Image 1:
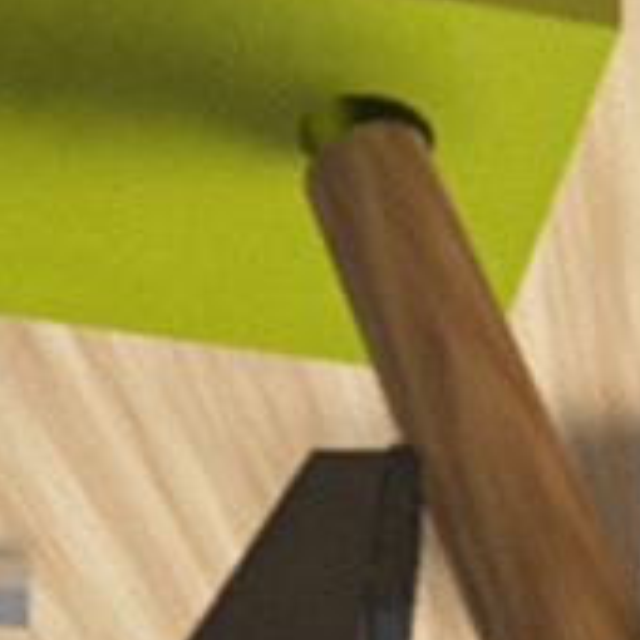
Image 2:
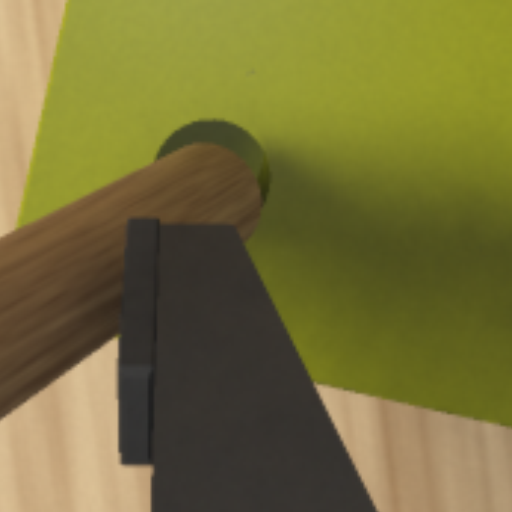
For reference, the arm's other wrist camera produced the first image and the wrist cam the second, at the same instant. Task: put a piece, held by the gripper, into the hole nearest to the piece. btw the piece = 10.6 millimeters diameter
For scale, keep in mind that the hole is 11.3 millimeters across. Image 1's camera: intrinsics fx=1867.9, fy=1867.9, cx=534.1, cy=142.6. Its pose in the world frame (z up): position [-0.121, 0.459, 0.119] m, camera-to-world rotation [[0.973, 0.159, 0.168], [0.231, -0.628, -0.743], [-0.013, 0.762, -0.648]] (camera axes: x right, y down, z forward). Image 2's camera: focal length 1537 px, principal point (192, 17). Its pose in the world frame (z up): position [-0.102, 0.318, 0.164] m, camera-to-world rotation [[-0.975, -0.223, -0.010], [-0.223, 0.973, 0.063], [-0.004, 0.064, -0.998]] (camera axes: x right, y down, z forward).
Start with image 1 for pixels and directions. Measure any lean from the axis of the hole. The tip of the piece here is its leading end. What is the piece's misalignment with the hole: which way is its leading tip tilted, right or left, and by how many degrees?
Left, 21 degrees
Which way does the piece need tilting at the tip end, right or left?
Right
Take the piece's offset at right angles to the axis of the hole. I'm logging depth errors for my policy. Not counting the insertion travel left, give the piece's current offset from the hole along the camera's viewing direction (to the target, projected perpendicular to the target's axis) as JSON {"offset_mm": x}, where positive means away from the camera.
{"offset_mm": -1}
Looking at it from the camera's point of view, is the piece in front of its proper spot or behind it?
front
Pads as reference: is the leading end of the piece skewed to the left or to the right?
left
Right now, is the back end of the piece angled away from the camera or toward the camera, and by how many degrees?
Toward the camera, 5 degrees
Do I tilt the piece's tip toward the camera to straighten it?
Yes.
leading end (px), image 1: (363, 163)
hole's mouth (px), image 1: (367, 138)
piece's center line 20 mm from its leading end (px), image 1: (442, 349)
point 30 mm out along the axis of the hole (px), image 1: (337, 454)
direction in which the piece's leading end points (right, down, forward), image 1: [-0.35, -0.68, 0.64]
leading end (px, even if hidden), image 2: (210, 197)
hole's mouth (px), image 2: (211, 178)
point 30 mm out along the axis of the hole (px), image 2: (214, 244)
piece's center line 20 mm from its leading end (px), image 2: (123, 250)
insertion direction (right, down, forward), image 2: [0.00, -0.06, 1.00]
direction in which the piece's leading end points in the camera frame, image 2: [0.37, -0.11, 0.92]
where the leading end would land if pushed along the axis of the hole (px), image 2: (210, 190)
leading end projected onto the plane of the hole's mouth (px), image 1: (366, 129)
